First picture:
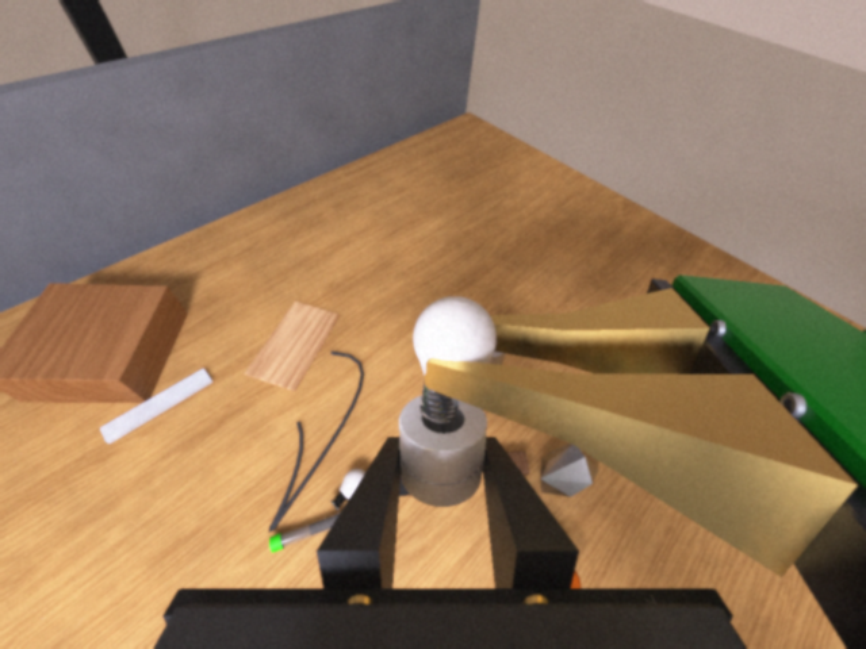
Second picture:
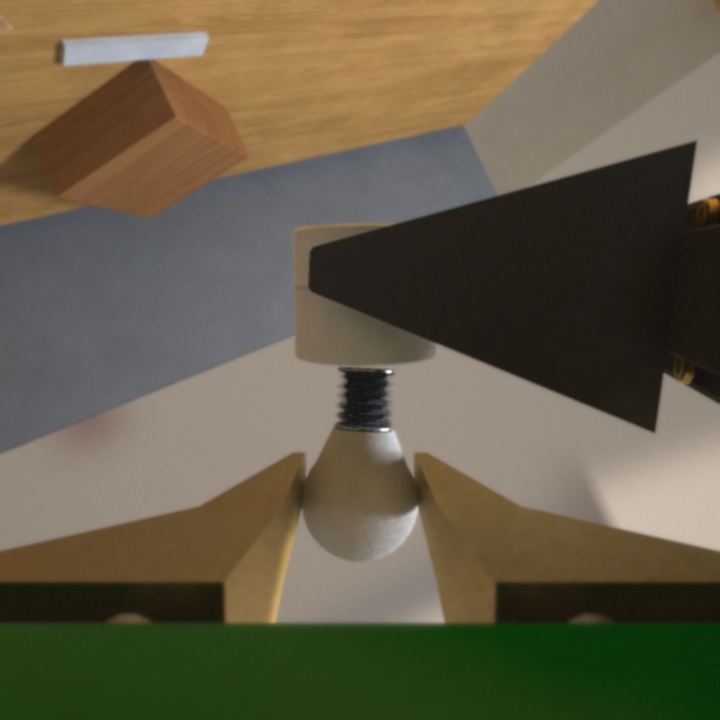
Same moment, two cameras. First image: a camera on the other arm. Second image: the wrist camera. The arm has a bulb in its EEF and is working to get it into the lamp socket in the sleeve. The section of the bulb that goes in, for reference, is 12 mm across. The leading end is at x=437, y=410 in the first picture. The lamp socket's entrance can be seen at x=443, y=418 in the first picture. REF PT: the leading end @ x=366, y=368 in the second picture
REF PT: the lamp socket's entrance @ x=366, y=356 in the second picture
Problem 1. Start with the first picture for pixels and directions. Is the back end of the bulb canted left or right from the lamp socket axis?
right

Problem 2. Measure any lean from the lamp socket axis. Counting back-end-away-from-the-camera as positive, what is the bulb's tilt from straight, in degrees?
2 degrees

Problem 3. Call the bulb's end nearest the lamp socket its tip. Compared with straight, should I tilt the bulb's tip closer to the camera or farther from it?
Farther from the camera.

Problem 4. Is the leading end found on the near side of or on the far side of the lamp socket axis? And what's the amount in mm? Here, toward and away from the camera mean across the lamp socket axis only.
far side, 0.2 mm
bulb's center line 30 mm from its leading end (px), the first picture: x=457, y=324
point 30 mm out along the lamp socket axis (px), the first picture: x=446, y=333
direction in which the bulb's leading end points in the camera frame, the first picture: [-0.17, 0.88, 0.44]
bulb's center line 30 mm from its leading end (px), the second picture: x=358, y=520
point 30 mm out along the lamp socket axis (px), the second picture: x=367, y=504
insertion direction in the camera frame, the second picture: [-0.01, -0.99, -0.13]
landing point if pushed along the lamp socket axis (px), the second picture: x=366, y=354
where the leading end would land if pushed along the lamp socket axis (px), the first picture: x=437, y=417
